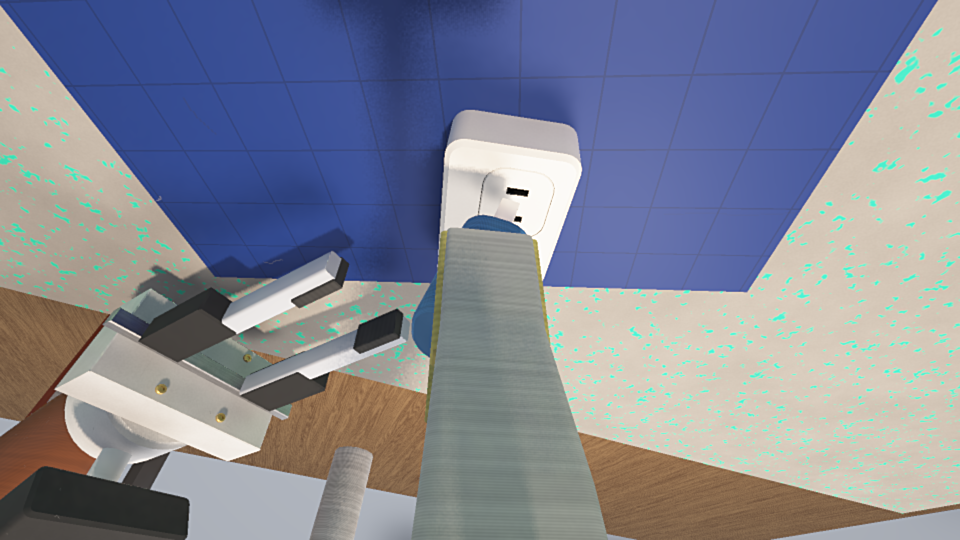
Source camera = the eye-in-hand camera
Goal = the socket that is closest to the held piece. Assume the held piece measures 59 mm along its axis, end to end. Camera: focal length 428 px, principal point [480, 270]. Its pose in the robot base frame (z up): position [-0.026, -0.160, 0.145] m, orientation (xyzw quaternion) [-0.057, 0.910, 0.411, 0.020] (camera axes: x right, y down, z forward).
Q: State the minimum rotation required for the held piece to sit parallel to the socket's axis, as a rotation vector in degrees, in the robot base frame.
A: [-5, -13, 0]
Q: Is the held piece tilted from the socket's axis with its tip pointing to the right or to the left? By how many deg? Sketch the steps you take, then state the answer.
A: Tip at [507, 216]
10 mm back along its center line: [500, 232]
If it were straight, that would be at [506, 235]
The difference has a component of 6.1 px to the left
At about 2.96 px/mm, that's 6.1 / 2.96 = 2.1 mm
Its tail end leans asin(2.1 / 10) = 12° that way, so its tip points to the right
Answer: right, 12°
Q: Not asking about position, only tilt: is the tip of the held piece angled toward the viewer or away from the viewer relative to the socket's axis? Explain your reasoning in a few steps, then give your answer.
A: Tip at [507, 216]
10 mm back along its center line: [500, 232]
If it were straight, that would be at [506, 235]
The difference has a component of 2.4 px toward the viewer
At about 2.15 px/mm, that's 2.4 / 2.15 = 1.1 mm
Its tail end leans asin(1.1 / 10) = 6° that way, so its tip points away from the viewer
Answer: away
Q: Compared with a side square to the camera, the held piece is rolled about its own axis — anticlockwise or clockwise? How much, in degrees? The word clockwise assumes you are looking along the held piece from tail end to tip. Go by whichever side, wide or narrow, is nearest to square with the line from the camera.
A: anticlockwise, 8°
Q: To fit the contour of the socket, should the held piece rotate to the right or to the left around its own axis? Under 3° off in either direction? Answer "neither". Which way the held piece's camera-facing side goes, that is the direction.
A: neither
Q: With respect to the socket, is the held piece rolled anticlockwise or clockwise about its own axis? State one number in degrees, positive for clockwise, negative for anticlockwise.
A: 1
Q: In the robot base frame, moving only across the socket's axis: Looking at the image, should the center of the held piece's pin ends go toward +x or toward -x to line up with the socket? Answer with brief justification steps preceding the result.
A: Move to the right ≈ 2.2 mm, along [-0.99, -0.10, 0.00]
Move away from the viewer ≈ 2.1 mm, along [-0.10, 0.99, 0.00]
x: 2.2 × -0.99 + 2.1 × -0.1 = -2.4 mm
Answer: -x
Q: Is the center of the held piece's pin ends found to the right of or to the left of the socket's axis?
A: left
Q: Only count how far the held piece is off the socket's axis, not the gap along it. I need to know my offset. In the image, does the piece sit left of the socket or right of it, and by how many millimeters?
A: Left of it, 2.2 mm
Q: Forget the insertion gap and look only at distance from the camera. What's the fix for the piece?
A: Move it away from the camera.
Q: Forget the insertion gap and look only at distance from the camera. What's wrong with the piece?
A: Too close to the camera.
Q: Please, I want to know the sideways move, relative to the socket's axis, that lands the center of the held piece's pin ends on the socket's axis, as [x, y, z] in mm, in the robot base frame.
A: [-2.4, 1.9, 0.0]
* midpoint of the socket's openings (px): [514, 205]
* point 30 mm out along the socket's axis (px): [511, 265]
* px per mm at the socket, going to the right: 2.7
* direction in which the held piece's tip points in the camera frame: [0.29, -0.64, 0.71]
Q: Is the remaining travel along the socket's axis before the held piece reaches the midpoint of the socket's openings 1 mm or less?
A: no
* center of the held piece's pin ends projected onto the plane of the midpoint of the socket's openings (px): [508, 200]
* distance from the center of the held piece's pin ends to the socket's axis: 3.1 mm
